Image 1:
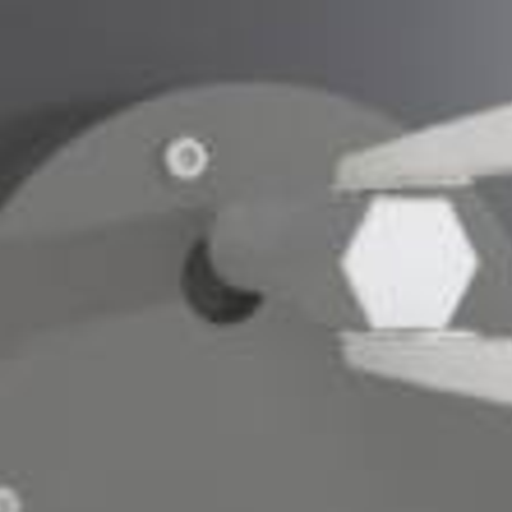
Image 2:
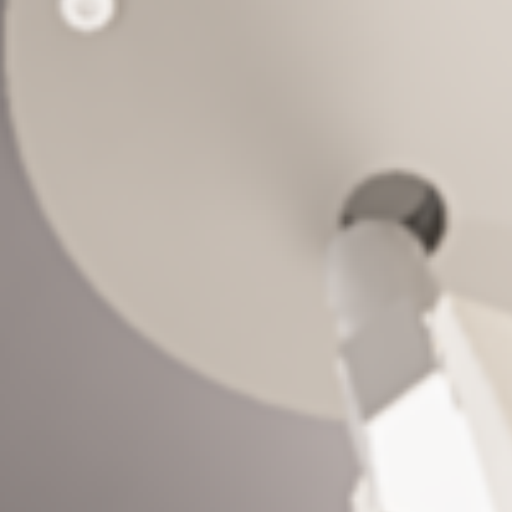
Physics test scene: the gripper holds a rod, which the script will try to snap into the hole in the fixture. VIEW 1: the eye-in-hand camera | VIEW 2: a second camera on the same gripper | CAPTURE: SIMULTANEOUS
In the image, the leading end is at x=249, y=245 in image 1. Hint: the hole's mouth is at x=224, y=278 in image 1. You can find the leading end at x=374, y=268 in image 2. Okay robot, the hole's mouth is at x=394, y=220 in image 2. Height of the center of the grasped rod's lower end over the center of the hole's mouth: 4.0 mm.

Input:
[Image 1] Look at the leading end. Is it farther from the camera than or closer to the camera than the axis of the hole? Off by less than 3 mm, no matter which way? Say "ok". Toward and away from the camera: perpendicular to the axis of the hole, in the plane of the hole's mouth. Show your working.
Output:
Image 1: leading end at x=249, y=245, hole at x=224, y=278
Image 2: leading end at x=374, y=268, hole at x=394, y=220
Let g be the gap along the axis, d the offset away from image 1's camera, and s the offset downward in image 1
s ≈ -3.9 mm
In image 1 it looks 2.6 mm out along the axis: 0.42 g + 0.91 d + 0.02 s = 2.6
In image 2 it looks 3.7 mm out along the axis: 0.44 g - 0.6 d - 0.66 s = 3.7
Solving: g = 4.0 mm, d = 1.1 mm
Answer: ok
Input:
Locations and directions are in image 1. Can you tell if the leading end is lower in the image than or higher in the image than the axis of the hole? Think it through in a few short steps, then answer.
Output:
Leading end at x=249, y=245, hole at x=224, y=278
Gap along the axis ≈ 4.0 mm
Pushed straight in, it lands at x=234, y=245
Its miss has a component of 33.9 px up in the image
Scale that way ≈ 8.59 px/mm
Offset = 33.9 / 8.59 = 3.9 mm
Answer: Higher
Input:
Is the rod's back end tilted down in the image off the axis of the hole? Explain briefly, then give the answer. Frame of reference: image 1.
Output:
Leading end at x=249, y=245
30 mm back along its center line: x=375, y=259
If it were straight, that would be at x=377, y=245
The difference has a component of 13.9 px down in the image
At about 9.96 px/mm, that's 13.9 / 9.96 = 1.4 mm
Its back end leans asin(1.4 / 30) = 3° that way, so its leading end points up in the image
Answer: Yes
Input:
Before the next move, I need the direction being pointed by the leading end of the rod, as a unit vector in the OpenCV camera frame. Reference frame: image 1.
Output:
[-0.35, -0.01, 0.94]
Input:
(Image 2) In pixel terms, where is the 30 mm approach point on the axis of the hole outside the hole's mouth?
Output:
x=447, y=369
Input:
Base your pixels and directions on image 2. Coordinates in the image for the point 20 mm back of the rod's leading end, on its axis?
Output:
x=412, y=360
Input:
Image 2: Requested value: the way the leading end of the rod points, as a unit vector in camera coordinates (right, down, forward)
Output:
[-0.04, -0.19, 0.98]
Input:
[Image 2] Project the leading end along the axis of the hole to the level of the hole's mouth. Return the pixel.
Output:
x=368, y=250
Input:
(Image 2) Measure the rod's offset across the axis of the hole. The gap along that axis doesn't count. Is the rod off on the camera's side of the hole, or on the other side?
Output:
the other side
